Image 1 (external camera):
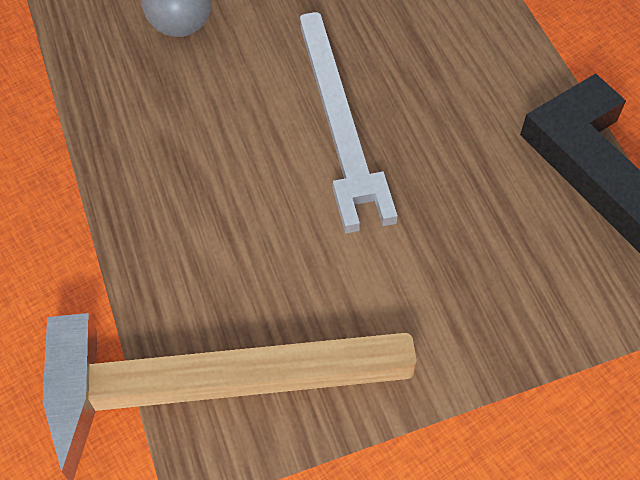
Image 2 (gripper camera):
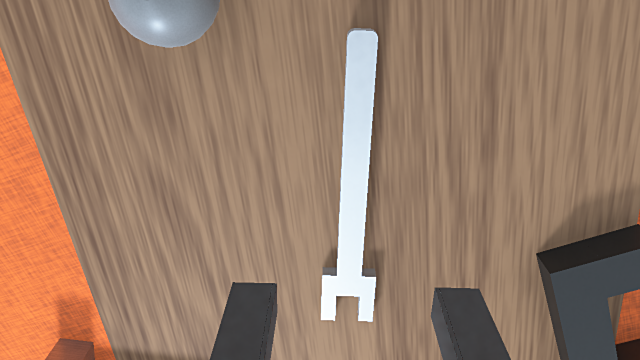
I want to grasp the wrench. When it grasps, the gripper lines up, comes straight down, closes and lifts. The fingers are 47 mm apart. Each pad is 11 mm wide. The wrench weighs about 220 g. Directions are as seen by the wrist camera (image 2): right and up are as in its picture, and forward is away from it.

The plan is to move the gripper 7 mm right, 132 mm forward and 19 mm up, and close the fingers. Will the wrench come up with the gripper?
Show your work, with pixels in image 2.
Open fingertips: (309, 209) and (391, 211)
Their height above the table: 13 mm
Way in: clear.
Between the pads: nothing. They close 4 mm short of it.
Answer: No.

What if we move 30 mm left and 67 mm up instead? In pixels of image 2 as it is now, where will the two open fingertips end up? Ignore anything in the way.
(178, 76) and (333, 79)

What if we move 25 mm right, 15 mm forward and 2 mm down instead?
(355, 291) and (497, 295)

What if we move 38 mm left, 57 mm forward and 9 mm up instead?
(199, 243) and (311, 246)

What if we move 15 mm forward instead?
(281, 287) and (422, 290)

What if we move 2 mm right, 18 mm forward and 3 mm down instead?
(289, 292) and (427, 296)

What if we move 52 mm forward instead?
(288, 267) and (403, 270)

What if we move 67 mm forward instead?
(290, 261) and (397, 264)
